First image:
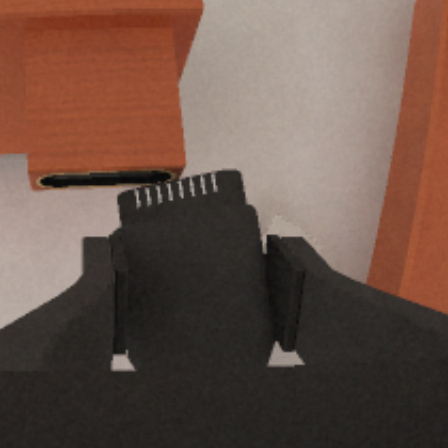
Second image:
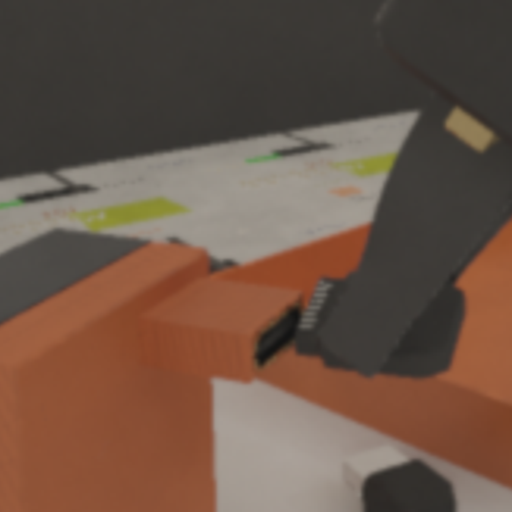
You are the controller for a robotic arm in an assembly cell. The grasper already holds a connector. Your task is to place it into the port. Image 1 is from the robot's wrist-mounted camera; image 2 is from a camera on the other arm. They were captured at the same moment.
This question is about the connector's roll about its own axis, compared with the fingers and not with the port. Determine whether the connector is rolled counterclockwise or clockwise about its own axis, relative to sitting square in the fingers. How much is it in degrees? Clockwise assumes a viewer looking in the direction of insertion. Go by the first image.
Counterclockwise, 22°
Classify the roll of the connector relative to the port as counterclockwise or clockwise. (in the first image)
Counterclockwise
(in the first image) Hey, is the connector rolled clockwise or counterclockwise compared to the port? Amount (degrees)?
Counterclockwise, 22°
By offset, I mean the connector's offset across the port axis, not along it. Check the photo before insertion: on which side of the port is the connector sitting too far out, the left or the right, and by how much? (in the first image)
The right, 14 mm
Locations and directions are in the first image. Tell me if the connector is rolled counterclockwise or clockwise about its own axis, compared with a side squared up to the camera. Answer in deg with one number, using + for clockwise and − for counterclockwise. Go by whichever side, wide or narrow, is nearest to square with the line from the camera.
-11
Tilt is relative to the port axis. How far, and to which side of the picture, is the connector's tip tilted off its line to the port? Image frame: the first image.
4° to the left
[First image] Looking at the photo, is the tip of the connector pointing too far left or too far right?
It's pointing too far left.
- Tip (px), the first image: (178, 184)
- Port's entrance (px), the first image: (106, 179)
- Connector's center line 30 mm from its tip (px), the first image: (200, 337)
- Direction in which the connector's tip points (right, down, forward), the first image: [-0.12, -0.98, 0.17]
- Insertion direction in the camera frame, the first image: [-0.05, -0.99, 0.15]
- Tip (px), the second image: (309, 314)
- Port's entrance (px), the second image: (279, 335)
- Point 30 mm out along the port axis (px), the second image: (395, 354)
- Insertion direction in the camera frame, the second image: [-0.92, -0.03, 0.39]
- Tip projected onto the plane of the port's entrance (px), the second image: (303, 313)
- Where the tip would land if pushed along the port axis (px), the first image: (177, 176)
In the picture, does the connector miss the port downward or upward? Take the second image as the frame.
It misses upward in the picture.
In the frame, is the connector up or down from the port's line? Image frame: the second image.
It's up from the line in the frame.
